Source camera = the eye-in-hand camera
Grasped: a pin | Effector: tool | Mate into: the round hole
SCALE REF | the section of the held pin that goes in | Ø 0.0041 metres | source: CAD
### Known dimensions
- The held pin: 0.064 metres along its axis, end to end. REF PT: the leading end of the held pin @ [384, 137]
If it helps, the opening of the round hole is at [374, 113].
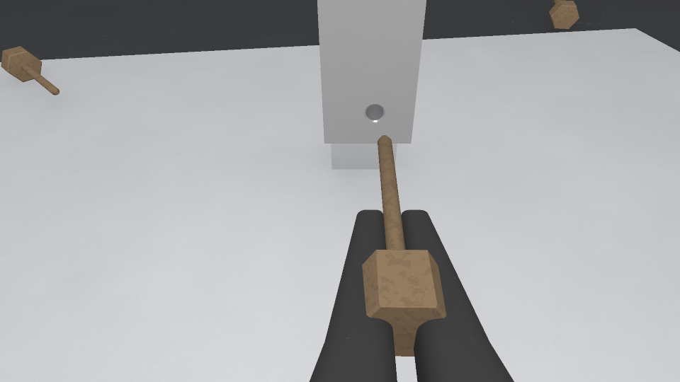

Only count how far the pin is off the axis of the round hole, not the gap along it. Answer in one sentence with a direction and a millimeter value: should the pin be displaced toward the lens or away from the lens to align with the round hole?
It should be displaced 5.6 mm toward the lens.
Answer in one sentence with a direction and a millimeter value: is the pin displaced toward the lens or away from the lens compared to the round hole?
It is displaced 5.6 mm away from the lens.
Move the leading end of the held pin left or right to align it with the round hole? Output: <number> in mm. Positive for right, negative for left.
-2.1
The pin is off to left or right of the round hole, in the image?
Right
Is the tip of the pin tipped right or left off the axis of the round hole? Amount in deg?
0°
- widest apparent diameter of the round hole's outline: 18 px
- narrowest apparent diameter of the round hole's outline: 16 px
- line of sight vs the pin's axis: 33°
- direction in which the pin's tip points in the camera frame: [0.02, -0.64, 0.77]
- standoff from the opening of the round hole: 4.9 mm
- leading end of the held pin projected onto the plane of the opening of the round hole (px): [383, 128]
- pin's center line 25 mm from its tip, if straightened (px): [389, 192]
